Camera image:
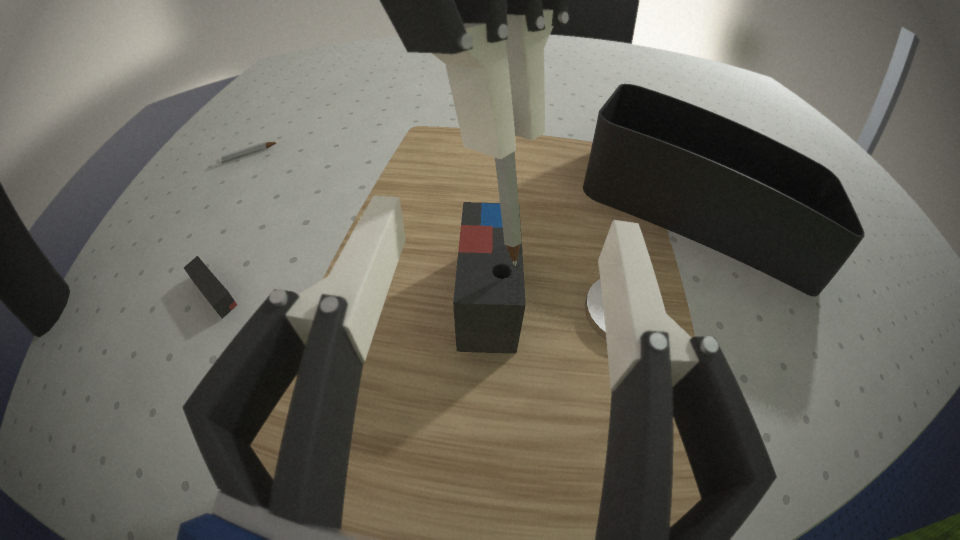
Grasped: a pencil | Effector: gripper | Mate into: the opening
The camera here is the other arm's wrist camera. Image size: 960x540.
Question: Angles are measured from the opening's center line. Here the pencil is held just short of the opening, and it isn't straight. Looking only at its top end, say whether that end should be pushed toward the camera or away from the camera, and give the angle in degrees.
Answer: Toward the camera, 1.6°
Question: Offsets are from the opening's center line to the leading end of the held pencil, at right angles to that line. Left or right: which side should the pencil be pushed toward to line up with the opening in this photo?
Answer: left
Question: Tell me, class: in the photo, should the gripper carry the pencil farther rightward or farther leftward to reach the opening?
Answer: It should carry it farther leftward.
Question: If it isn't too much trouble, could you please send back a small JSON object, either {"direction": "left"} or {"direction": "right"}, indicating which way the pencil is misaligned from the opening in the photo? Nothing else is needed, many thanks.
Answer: {"direction": "right"}
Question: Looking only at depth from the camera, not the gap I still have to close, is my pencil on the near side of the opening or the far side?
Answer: It's on the far side.
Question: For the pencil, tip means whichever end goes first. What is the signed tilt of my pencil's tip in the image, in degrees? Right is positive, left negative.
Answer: 8.2°
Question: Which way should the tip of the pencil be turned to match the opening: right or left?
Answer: Left
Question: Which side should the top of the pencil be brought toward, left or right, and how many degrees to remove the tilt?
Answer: Right, 8.2°
